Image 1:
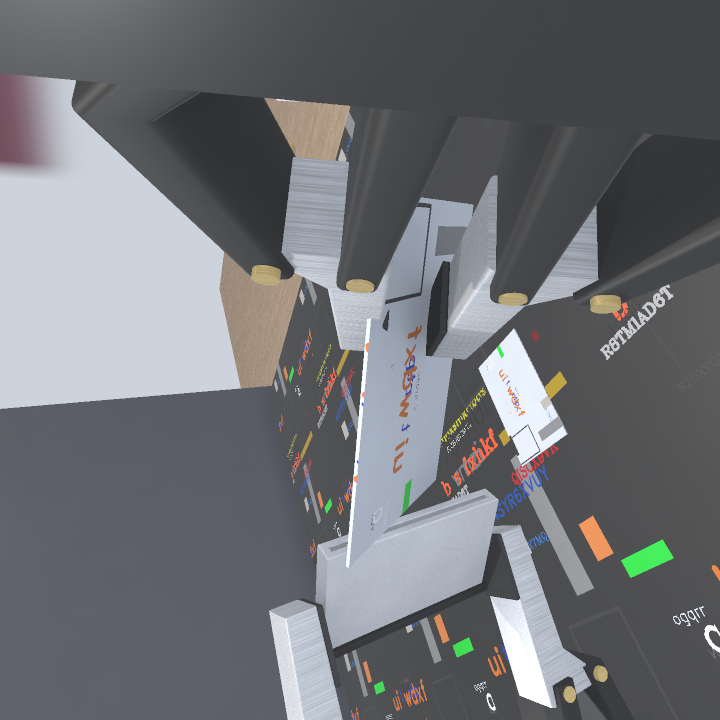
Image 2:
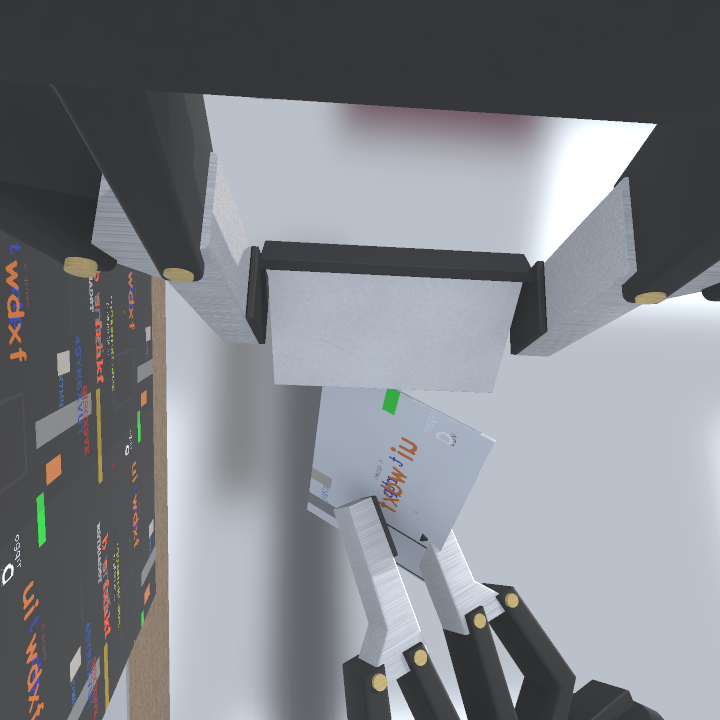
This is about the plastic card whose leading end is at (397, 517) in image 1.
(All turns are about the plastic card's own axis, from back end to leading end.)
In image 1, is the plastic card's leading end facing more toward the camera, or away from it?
Away
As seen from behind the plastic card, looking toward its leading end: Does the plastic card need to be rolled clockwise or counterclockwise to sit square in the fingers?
Counterclockwise
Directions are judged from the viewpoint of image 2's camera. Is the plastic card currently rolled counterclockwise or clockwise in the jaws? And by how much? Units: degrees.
Counterclockwise, 30 degrees
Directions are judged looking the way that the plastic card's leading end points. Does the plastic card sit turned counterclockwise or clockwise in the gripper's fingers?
Clockwise
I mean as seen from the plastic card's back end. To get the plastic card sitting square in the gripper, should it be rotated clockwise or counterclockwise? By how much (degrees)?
Counterclockwise, 30 degrees
